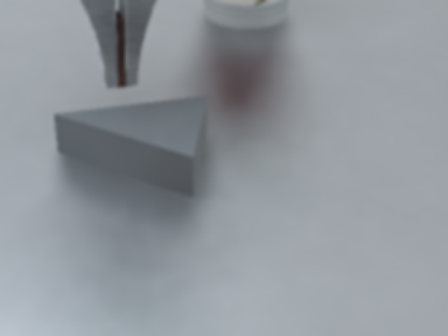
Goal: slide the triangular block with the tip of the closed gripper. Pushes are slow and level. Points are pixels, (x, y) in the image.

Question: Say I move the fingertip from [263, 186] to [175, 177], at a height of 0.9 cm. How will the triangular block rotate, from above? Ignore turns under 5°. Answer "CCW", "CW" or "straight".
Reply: CW
